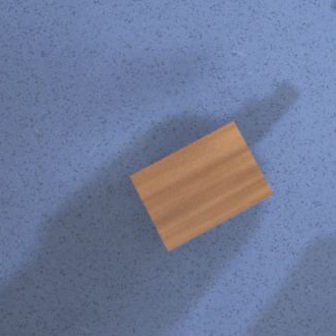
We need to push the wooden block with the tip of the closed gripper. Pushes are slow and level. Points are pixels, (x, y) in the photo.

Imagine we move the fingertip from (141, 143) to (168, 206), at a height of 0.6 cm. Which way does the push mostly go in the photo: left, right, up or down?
down

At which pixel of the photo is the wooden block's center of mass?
(202, 184)

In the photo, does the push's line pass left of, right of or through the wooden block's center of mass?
Left of it

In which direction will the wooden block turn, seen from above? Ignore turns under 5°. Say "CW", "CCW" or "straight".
CCW
